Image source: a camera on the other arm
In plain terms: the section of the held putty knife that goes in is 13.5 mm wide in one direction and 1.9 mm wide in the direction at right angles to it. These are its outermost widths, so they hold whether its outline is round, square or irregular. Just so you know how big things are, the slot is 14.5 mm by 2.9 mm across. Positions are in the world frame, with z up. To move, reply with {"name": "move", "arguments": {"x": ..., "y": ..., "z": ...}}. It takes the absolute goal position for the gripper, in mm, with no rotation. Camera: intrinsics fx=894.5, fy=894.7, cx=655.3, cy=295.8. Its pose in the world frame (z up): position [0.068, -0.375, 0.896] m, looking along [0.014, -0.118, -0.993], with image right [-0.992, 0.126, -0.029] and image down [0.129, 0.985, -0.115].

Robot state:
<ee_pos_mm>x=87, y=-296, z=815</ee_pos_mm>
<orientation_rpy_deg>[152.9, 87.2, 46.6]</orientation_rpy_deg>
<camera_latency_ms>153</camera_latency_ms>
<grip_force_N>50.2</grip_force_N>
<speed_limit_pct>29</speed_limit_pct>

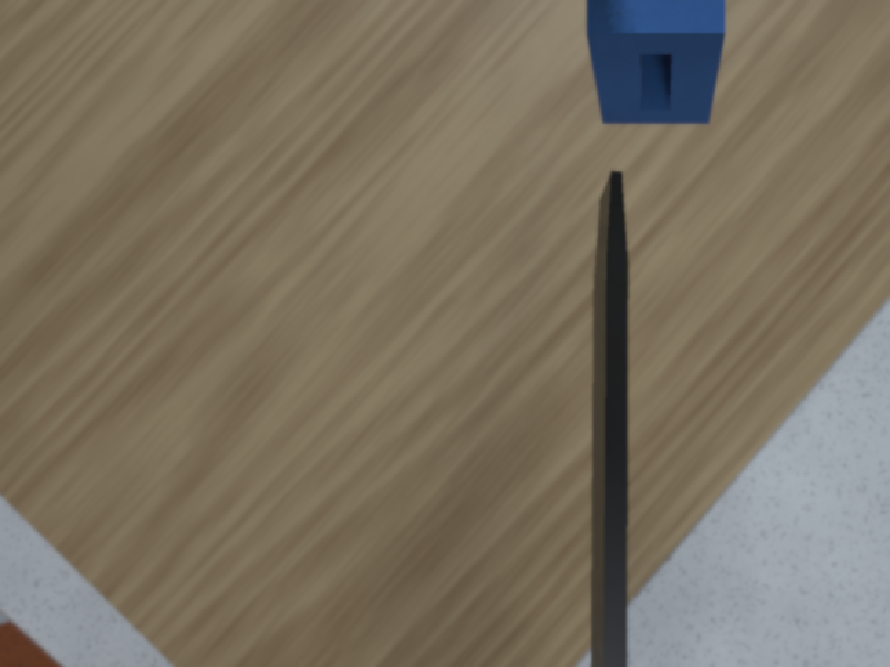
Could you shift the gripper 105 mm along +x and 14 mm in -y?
{"name": "move", "arguments": {"x": 192, "y": -310, "z": 815}}
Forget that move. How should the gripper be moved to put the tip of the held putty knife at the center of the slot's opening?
{"name": "move", "arguments": {"x": 82, "y": -306, "z": 812}}
